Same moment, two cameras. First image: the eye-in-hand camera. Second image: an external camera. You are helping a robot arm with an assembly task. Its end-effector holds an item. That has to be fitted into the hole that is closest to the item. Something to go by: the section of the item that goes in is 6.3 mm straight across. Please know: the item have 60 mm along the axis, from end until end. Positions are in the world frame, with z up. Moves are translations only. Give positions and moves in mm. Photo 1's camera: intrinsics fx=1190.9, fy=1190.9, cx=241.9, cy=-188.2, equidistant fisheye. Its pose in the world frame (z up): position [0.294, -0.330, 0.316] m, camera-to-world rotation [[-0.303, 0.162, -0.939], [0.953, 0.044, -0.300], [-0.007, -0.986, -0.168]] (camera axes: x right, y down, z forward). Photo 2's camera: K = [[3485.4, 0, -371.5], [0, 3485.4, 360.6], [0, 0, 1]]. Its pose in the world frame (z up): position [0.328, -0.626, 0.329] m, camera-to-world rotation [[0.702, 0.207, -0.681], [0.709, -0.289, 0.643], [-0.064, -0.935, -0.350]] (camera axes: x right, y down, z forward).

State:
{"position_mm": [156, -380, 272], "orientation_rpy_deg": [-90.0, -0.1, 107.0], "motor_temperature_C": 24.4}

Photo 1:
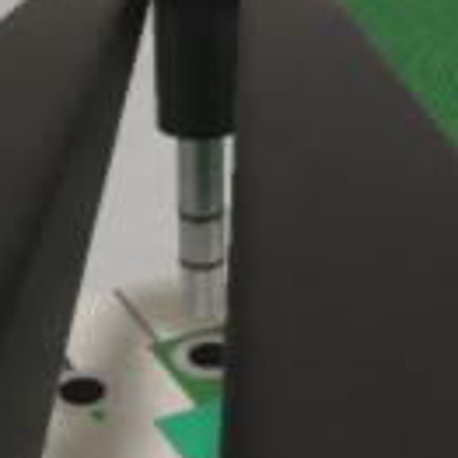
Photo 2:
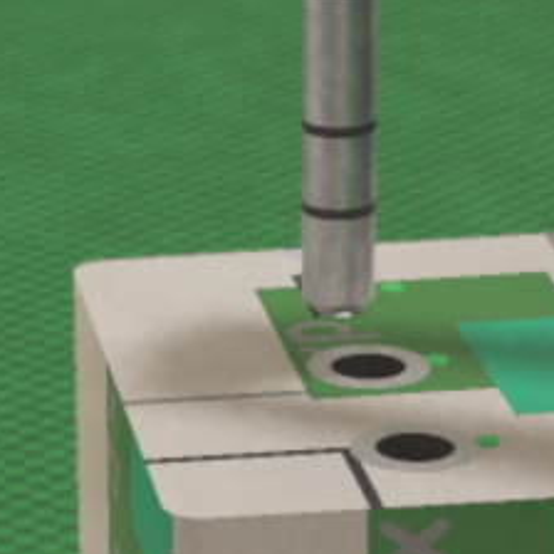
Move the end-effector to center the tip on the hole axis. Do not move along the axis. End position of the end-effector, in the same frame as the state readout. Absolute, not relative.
[158, -378, 272]
